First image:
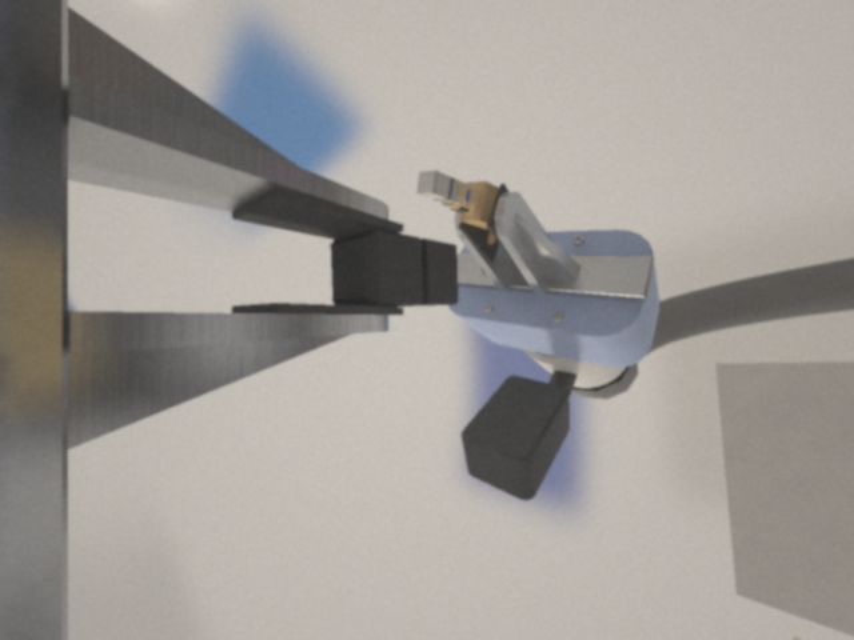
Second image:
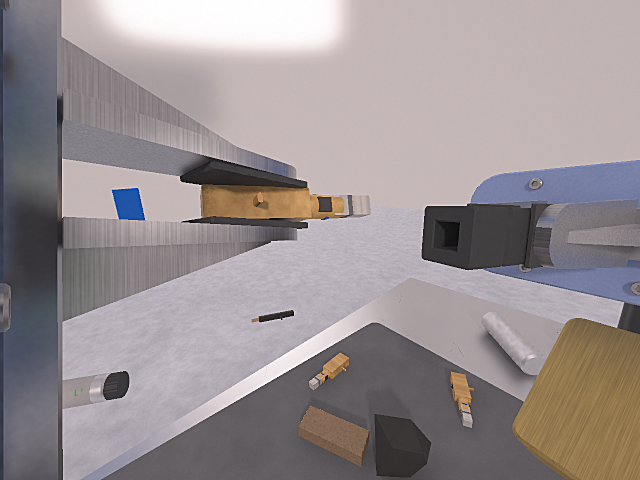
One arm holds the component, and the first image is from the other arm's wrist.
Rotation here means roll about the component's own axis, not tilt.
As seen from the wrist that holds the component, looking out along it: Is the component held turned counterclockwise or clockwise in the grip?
counterclockwise
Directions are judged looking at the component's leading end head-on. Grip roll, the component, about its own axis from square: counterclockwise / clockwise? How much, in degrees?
4 degrees clockwise
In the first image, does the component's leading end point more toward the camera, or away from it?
toward
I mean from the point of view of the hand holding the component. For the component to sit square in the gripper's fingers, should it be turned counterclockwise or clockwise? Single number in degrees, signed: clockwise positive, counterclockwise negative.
4
